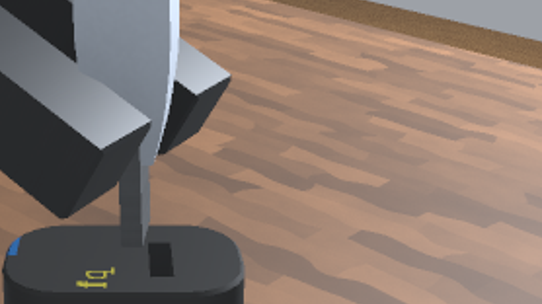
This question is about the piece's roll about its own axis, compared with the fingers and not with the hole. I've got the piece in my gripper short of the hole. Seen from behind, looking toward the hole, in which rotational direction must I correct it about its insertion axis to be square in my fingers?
Clockwise
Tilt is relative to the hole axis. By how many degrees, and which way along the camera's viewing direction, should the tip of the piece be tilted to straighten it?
3° away from the camera
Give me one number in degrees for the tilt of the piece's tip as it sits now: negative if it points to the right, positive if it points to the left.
-2°
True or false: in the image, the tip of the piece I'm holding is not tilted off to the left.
True
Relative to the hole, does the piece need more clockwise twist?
No.
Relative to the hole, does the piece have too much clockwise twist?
Yes.
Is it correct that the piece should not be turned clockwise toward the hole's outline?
Yes
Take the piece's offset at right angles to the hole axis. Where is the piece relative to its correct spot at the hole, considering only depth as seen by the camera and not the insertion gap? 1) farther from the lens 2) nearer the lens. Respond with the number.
1
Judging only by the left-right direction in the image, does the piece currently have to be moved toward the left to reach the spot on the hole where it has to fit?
No
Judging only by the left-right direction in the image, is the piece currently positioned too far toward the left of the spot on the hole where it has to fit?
Yes
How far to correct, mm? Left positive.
-3 mm
